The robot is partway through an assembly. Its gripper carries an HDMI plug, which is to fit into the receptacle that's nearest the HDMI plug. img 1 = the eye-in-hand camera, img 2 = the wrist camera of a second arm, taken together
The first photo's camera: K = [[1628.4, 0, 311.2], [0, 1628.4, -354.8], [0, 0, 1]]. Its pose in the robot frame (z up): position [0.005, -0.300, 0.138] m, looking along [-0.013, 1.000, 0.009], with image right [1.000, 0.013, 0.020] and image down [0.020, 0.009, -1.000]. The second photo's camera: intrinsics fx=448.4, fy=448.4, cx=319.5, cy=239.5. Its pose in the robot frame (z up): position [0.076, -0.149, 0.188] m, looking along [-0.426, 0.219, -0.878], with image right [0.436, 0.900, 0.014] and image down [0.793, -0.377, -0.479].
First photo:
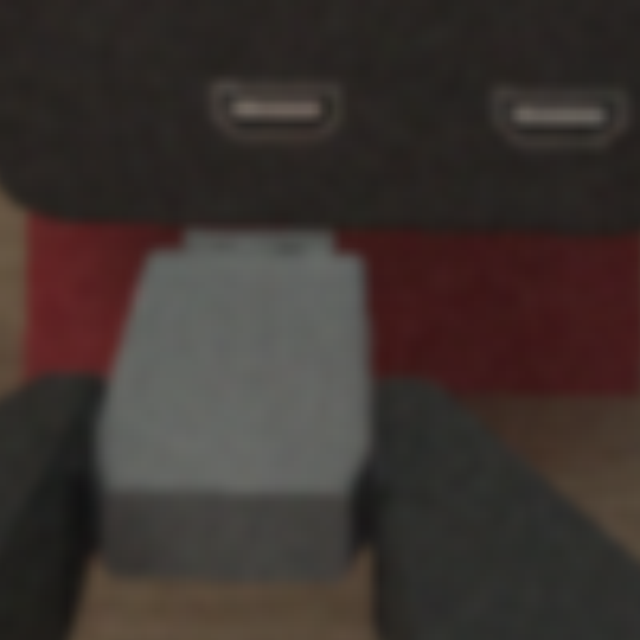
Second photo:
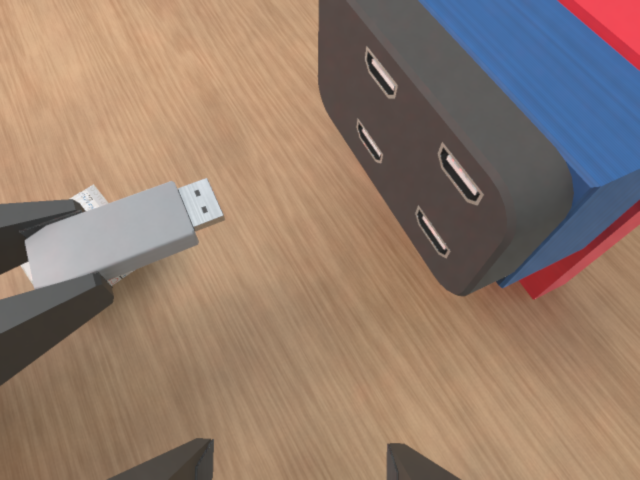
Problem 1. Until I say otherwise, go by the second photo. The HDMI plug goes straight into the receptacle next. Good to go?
Yes. It's lined up and straight, so slide it straight in.
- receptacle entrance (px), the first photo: [277, 111]
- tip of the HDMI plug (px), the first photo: [259, 255]
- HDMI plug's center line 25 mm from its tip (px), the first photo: [246, 368]
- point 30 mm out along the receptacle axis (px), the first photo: [267, 188]
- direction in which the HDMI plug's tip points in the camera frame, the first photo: [0.01, 0.01, 1.00]
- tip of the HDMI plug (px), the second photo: [216, 200]
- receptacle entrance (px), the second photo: [369, 143]
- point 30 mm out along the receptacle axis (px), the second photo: [280, 176]
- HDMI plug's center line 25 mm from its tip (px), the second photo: [130, 232]
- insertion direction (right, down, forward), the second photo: [0.90, -0.38, 0.22]
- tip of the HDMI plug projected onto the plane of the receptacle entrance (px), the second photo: [368, 143]
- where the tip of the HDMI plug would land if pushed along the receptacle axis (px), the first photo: [277, 112]

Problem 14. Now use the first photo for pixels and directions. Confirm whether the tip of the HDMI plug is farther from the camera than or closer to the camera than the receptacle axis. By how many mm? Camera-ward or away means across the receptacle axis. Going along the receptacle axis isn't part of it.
0 mm
